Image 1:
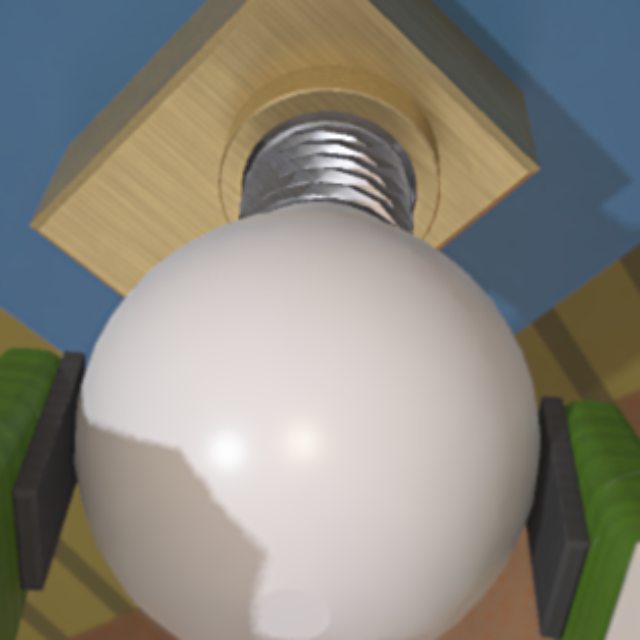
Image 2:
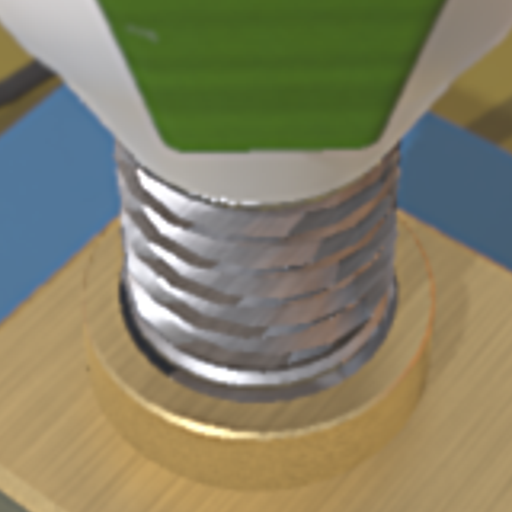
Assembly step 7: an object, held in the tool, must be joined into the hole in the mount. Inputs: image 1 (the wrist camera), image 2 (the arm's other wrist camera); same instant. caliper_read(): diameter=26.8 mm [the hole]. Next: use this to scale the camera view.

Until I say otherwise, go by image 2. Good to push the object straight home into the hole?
Yes. It's lined up and straight, so push it straight in.
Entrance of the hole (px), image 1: (329, 191)
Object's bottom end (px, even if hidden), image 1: (329, 192)
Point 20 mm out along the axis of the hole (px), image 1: (322, 262)
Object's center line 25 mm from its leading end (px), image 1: (321, 282)
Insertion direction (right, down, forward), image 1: [0.05, -0.57, 0.82]
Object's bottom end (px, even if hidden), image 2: (258, 286)
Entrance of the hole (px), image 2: (258, 287)
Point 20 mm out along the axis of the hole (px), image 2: (258, 141)
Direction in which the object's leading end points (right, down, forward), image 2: [0.00, 0.77, 0.64]
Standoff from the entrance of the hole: 0.2 mm
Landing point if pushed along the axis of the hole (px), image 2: (258, 287)
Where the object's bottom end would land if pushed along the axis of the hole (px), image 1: (329, 191)
